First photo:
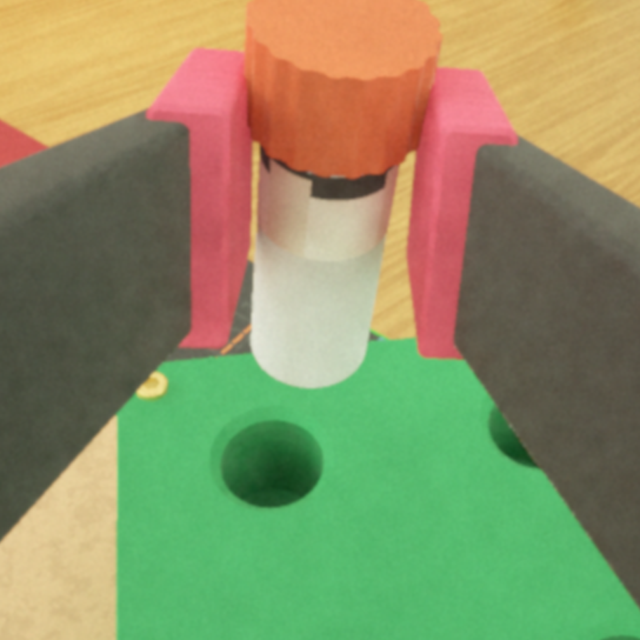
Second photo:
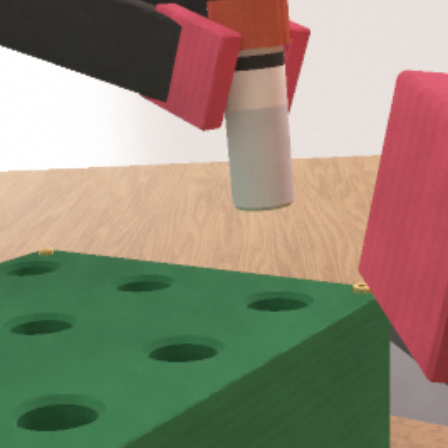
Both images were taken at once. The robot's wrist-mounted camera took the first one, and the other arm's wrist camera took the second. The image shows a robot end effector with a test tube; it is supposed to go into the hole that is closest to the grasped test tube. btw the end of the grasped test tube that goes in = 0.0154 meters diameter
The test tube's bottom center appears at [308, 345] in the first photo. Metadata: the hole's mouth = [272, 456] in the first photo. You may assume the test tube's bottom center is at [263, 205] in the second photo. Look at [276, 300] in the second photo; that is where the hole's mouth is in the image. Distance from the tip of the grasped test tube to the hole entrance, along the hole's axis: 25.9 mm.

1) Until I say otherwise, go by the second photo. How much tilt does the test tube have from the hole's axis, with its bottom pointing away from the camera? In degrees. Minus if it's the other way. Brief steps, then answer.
If it were straight, the test tube would be seen about 80° from end-on
It's seen about 79° from end-on
Its top leans 80 - 79 = 1° towards the camera, so its bottom points away from the camera
So: +1

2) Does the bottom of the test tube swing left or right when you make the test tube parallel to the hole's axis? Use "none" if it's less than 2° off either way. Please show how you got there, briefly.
Bottom at [263, 205]
30 mm back along its center line: [254, 84]
If it were straight, that would be at [260, 83]
The difference has a component of 6.2 px left
At about 4.14 px/mm, that's 6.2 / 4.14 = 1.5 mm
Its top leans asin(1.5 / 30) = 3° that way, so its bottom points right
So: Left

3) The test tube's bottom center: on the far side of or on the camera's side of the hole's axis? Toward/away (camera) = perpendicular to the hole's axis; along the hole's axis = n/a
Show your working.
The second photo: bottom at [263, 205], hole at [276, 300]
The first photo: bottom at [308, 345], hole at [272, 456]
Let g be the gap along the axis, d the offset away from the second photo's camera, and s the offset to the right in the second photo
s ≈ -2.6 mm
In the second photo it looks 23.8 mm out along the axis: 0.96 g + 0.27 d = 23.8
In the first photo it looks 4.9 mm across the axis (right is positive): -0.81 d - 0.59 s = 4.9
Solving: g = 26.0 mm, d = -4.2 mm
So: Camera's side
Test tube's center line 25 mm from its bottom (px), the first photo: [323, 212]
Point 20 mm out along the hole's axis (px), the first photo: [272, 375]
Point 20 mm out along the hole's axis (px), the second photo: [274, 224]
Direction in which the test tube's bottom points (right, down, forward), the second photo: [0.11, 0.97, 0.23]
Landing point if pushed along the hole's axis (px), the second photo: [266, 305]
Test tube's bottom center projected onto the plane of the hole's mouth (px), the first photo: [304, 453]

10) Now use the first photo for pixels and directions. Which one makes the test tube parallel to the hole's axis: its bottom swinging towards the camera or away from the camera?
Towards

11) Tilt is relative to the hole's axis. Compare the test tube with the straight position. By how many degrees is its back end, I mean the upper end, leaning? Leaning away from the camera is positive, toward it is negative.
-2°
